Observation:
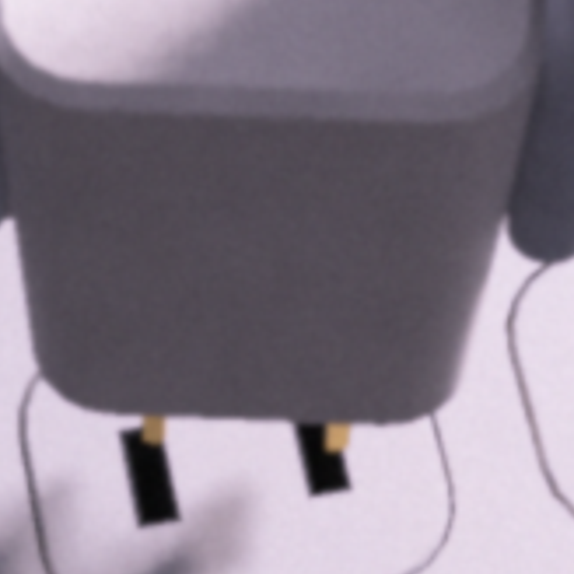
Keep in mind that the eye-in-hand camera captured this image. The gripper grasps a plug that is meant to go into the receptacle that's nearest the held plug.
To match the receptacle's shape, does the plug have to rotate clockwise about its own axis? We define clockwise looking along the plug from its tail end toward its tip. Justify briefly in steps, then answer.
Across its tip, its midline runs from (146, 403) to (349, 411)
Matched to the receptacle, that would run from (147, 425) to (346, 390)
So it's rolled about 14° clockwise
=> No
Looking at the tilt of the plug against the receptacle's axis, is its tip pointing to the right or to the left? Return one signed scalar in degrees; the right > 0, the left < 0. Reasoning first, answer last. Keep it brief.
Tip at (247, 407)
30 mm back along its center line: (258, 160)
If it were straight, that would be at (258, 160)
The difference has a component of 0.0 px to the right
At about 17.56 px/mm, that's 0.0 / 17.56 = 0.0 mm
Its tail end leans asin(0.0 / 30) = 0° that way
=> 0
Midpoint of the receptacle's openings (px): (234, 460)
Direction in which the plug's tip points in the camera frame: [0.01, 0.33, 0.95]
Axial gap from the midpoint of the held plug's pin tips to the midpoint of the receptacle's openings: 7.8 mm
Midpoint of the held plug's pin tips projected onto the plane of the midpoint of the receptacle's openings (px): (245, 457)
